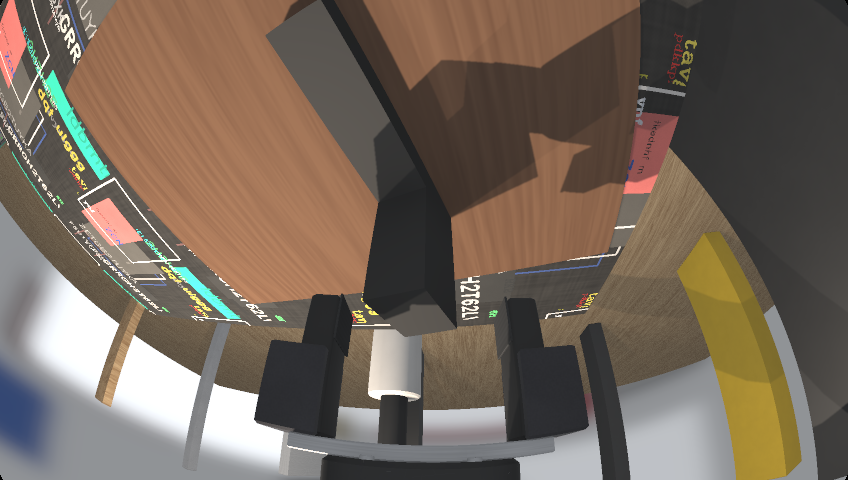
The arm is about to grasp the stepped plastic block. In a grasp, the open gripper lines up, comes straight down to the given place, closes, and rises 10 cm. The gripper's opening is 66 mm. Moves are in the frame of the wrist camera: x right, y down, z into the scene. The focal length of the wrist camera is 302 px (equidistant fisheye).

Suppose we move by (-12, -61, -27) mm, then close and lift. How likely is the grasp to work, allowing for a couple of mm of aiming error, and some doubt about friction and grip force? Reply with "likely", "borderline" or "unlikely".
unlikely
